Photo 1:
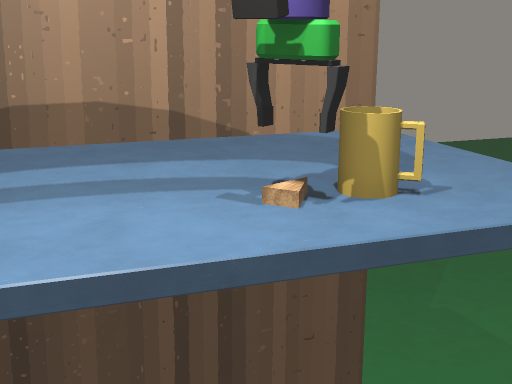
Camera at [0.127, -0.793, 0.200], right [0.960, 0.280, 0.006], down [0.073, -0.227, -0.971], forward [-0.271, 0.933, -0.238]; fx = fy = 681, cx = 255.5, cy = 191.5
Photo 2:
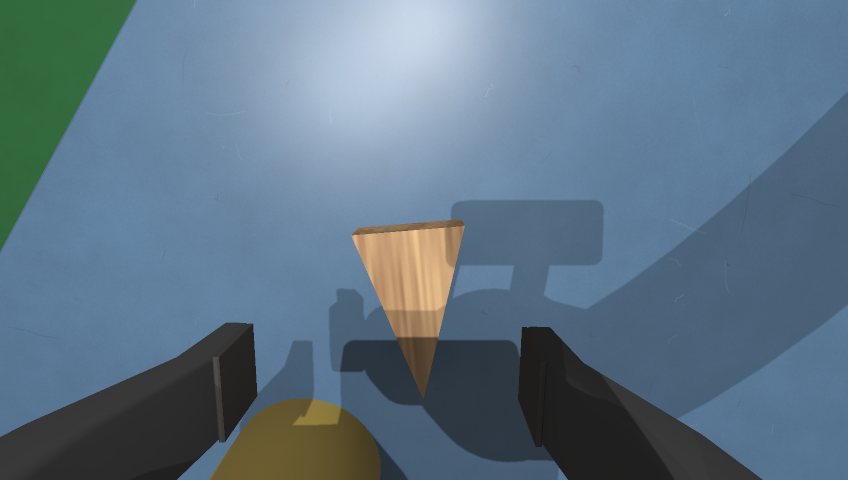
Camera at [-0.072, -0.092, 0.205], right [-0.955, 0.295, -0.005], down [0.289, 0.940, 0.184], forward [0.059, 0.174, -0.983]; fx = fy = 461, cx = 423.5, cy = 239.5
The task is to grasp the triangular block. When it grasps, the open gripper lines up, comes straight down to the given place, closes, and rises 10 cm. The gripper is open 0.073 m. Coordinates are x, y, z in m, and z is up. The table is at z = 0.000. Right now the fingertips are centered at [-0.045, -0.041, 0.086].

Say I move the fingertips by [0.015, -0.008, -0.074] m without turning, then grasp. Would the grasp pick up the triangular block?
No.

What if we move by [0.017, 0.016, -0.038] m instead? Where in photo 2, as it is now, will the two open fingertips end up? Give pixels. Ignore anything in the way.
[265, 366] and [464, 369]

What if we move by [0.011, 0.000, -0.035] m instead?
[262, 324] and [469, 327]

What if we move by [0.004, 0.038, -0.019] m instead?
[305, 442] and [525, 445]

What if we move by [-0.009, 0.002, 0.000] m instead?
[288, 357] and [552, 360]

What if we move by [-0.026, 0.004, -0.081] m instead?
[378, 272] and [541, 275]

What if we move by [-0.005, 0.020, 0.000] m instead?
[298, 418] and [555, 421]

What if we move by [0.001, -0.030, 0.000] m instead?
[211, 260] and [485, 264]

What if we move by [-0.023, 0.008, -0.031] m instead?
[360, 321] and [572, 324]
